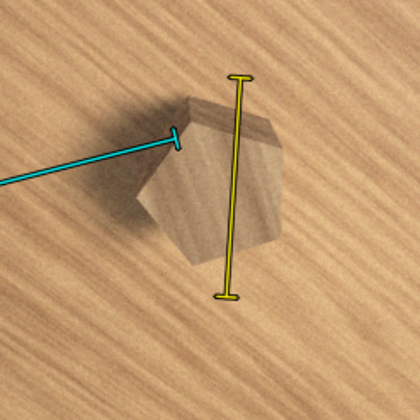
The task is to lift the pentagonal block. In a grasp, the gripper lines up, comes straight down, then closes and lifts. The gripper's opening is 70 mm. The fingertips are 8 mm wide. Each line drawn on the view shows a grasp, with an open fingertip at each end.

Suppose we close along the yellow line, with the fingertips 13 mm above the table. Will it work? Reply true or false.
true
